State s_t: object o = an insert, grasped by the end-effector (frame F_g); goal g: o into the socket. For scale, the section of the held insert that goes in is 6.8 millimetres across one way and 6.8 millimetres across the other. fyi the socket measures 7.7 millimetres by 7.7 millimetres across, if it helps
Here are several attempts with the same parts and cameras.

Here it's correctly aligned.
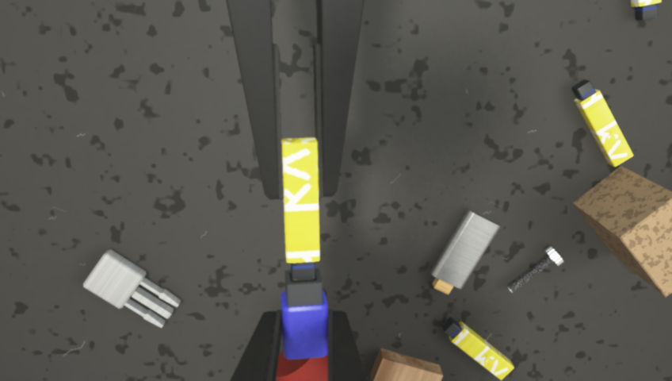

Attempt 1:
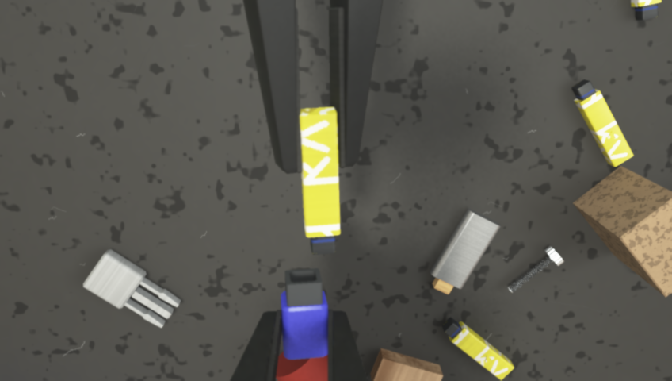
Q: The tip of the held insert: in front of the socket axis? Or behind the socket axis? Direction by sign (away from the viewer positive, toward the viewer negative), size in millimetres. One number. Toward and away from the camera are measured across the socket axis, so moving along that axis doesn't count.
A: -2.2
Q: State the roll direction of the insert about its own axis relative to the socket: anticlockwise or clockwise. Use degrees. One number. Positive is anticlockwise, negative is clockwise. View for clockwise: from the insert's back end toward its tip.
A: 0
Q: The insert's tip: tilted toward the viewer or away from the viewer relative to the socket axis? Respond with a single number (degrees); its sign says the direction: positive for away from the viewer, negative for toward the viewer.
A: 6
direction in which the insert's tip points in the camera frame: [0.03, 0.93, 0.37]

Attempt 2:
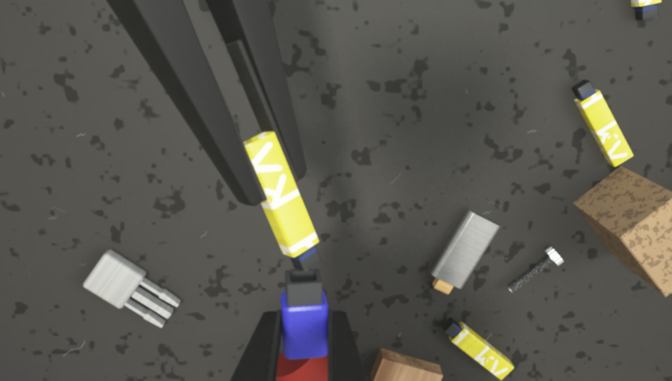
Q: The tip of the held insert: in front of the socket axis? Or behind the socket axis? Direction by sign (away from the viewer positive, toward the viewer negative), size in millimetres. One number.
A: 1.1
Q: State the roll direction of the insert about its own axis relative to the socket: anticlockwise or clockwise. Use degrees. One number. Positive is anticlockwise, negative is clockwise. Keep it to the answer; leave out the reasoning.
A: 27
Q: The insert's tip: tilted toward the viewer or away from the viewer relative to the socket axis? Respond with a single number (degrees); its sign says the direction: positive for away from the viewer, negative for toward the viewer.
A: 2
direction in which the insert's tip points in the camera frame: [0.35, 0.89, 0.31]

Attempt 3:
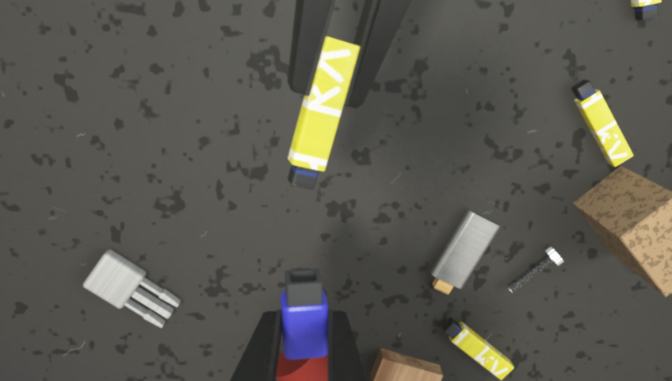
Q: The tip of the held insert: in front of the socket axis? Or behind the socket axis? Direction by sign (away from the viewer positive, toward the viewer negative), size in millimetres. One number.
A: -1.4
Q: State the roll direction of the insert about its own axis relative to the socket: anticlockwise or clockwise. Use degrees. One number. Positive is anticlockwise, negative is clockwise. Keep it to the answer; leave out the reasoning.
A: 8
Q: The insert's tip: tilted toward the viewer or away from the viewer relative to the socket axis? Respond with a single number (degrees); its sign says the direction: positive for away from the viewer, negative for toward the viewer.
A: -2
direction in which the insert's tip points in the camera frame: [-0.27, 0.94, 0.22]

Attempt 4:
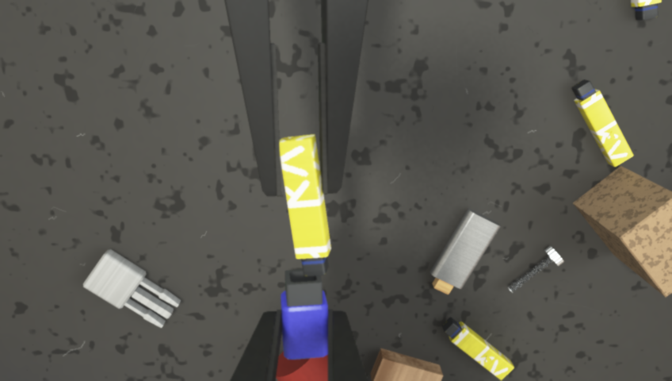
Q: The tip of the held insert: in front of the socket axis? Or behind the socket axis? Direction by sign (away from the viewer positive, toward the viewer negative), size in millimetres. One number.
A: 1.9
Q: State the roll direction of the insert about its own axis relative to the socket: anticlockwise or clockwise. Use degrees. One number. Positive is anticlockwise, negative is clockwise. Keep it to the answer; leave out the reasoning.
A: -16
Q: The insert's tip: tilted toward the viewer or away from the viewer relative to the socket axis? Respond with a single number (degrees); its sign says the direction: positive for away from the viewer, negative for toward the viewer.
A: -2
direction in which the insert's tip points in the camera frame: [0.13, 0.96, 0.25]

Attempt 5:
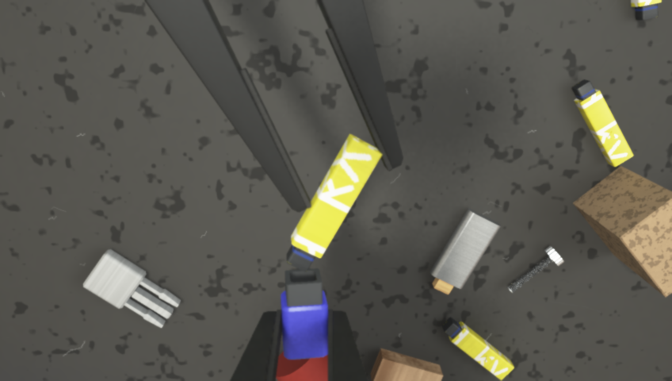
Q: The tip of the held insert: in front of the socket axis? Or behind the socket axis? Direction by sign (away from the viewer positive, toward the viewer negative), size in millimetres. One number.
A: -0.1
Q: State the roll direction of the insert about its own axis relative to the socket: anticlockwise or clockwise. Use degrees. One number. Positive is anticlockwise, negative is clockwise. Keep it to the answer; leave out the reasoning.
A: -2
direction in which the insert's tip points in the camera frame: [-0.49, 0.84, 0.21]

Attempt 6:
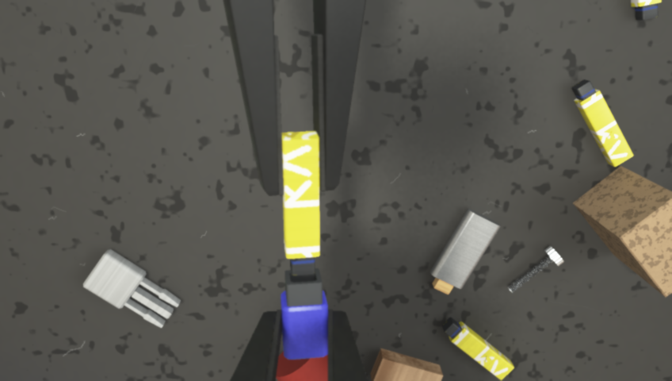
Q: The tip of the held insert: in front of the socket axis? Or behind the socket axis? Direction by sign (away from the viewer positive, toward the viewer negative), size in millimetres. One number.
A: -1.4
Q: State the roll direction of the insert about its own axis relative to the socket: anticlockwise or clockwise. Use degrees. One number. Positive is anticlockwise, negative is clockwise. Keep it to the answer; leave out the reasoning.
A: 2
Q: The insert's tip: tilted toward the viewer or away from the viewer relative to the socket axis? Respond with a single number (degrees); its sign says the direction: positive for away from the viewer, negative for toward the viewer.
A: 5
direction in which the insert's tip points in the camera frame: [0.00, 0.93, 0.37]

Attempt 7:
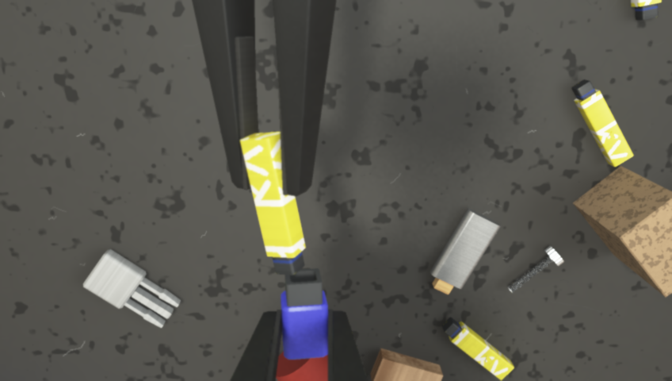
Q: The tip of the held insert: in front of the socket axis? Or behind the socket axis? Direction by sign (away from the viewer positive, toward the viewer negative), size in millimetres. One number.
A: -0.5
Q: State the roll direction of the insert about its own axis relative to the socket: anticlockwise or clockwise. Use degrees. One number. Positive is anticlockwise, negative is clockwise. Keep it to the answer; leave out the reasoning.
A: -35
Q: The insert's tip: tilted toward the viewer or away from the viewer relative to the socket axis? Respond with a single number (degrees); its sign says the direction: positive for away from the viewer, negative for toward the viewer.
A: 1
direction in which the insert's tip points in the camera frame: [0.18, 0.94, 0.30]
